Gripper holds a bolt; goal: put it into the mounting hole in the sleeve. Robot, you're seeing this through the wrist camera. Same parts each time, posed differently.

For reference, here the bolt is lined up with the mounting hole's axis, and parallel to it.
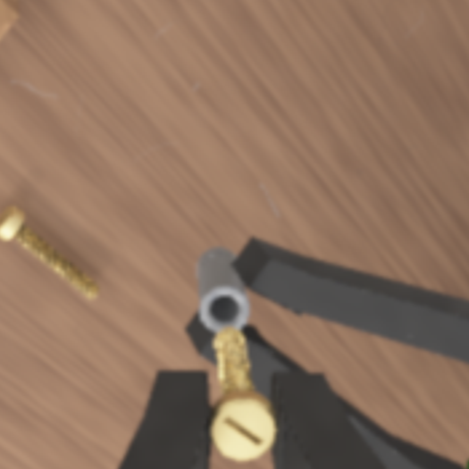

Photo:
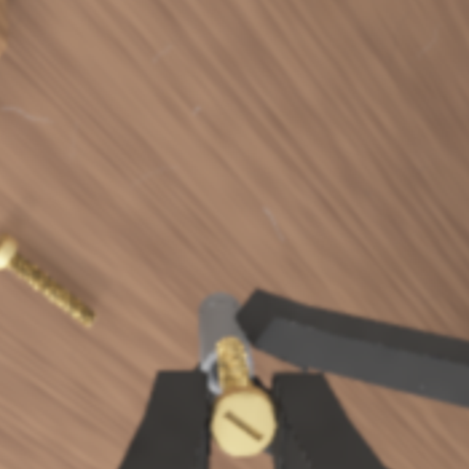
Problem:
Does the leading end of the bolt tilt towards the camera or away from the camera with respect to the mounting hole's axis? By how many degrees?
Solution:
Away, 6°
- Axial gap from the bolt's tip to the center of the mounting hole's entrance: 3.1 mm

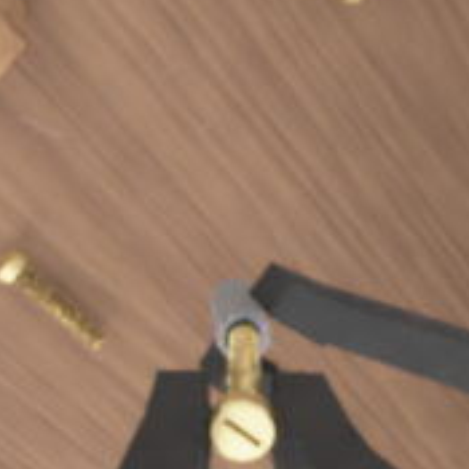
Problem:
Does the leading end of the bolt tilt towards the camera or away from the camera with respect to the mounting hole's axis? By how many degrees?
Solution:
Towards, 5°
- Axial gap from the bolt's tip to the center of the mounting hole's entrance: 1.8 mm

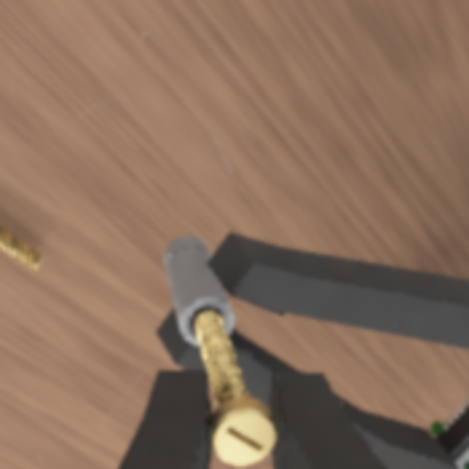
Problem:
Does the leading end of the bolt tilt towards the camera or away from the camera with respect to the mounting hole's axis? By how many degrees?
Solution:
0°
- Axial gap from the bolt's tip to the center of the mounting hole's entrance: 0.2 mm

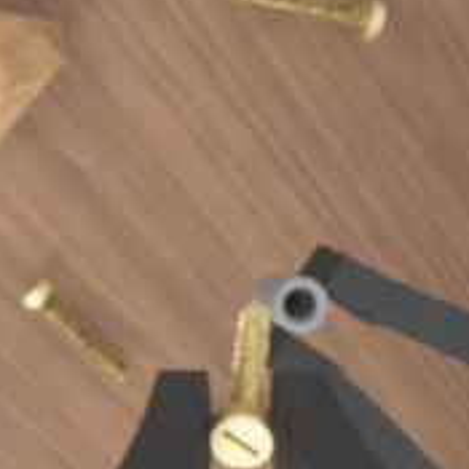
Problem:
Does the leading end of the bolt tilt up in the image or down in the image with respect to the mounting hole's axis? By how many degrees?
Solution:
Up, 26°
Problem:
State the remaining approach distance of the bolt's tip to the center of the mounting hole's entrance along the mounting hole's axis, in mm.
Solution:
Unclear from nearly end-on: probably 0 to 11 mm. A side view would help.

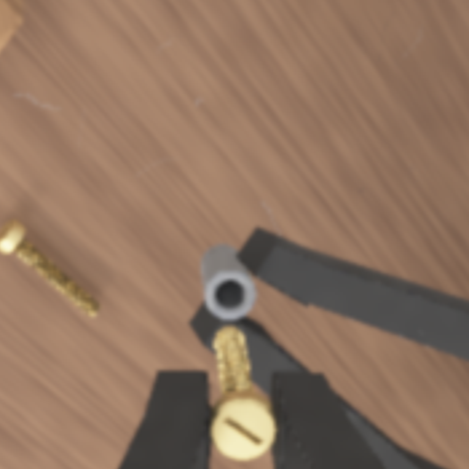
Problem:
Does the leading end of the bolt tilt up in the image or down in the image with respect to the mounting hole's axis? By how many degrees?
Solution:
Up, 5°
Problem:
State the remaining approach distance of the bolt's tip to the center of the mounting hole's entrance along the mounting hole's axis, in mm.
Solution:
Unclear from nearly end-on: probably 4 to 25 mm. A side view would help.

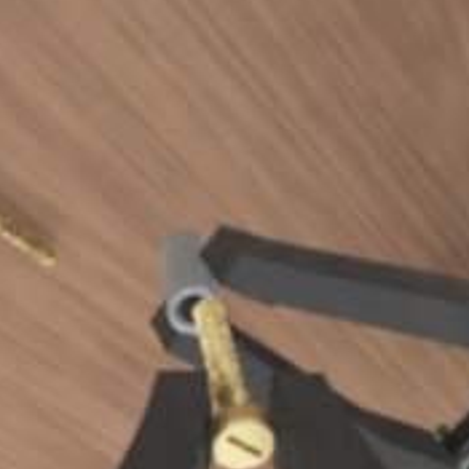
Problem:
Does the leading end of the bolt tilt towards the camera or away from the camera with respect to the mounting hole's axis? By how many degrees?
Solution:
Towards, 8°
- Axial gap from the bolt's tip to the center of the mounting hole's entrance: 6.8 mm

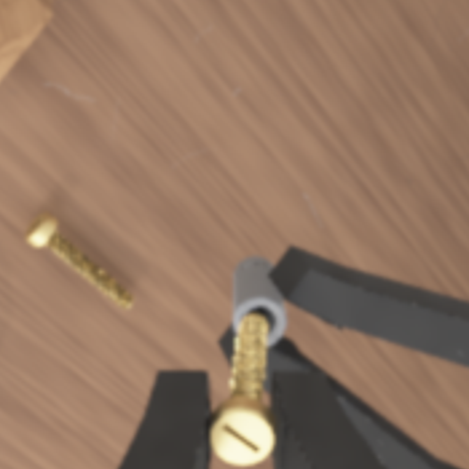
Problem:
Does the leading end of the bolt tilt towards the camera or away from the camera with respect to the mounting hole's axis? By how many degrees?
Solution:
Towards, 7°
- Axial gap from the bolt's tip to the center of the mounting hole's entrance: 7.6 mm
